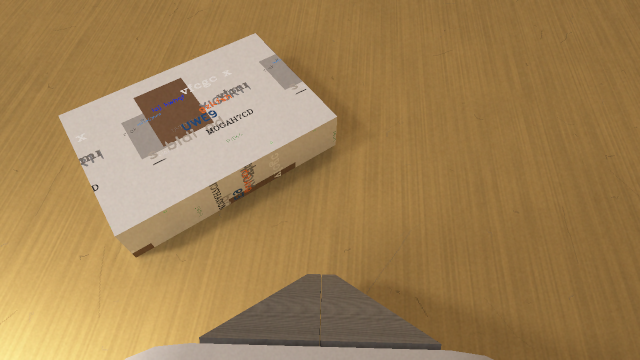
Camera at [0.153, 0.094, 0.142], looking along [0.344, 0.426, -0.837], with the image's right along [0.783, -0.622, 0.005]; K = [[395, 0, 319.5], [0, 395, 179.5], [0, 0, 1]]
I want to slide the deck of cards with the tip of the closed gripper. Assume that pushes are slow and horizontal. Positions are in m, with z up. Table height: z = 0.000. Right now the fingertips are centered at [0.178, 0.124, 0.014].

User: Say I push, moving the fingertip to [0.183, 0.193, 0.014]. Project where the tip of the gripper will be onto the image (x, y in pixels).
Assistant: [224, 153]

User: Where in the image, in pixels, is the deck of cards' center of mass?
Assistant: [203, 130]

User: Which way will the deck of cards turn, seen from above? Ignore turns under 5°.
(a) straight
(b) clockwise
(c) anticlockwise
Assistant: a

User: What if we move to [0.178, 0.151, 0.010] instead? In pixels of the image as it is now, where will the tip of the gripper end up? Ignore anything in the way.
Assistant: [275, 240]
